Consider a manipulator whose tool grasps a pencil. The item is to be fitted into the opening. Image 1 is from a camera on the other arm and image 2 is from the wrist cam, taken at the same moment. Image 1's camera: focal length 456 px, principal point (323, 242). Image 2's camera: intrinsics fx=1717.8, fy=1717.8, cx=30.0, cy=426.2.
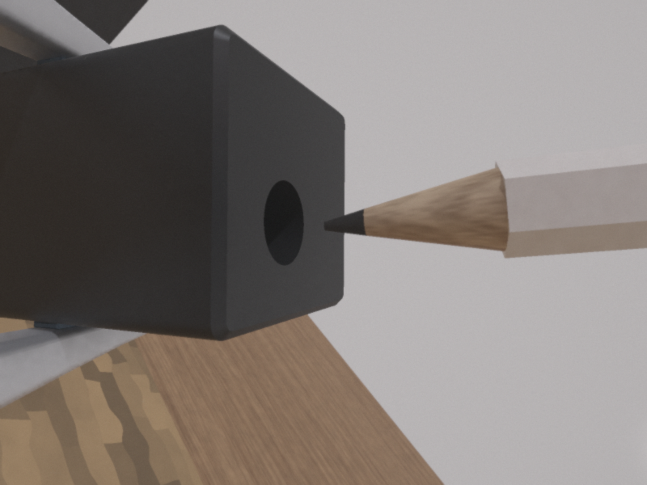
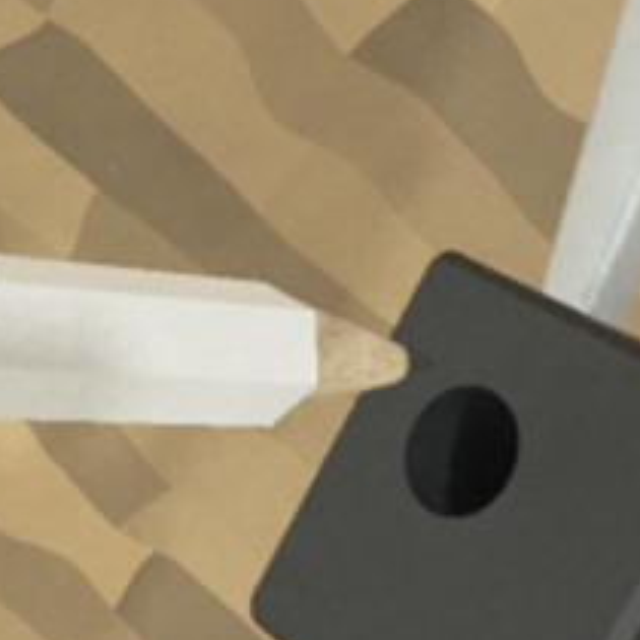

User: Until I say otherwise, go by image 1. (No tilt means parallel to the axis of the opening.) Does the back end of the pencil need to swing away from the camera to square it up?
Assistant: No

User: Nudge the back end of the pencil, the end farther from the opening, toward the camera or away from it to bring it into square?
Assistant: Toward the camera

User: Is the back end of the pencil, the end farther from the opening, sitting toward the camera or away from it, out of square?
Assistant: Away from it

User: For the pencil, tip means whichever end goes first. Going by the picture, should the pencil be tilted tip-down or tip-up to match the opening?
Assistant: tip-up

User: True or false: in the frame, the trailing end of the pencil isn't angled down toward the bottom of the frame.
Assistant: True

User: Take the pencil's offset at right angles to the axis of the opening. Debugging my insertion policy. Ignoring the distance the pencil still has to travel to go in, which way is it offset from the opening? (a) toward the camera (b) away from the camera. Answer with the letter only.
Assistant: a
